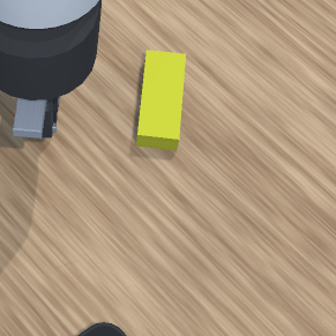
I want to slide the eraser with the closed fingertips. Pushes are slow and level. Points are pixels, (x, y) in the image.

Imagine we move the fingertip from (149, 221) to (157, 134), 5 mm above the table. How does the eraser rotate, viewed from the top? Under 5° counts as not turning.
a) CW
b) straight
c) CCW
b
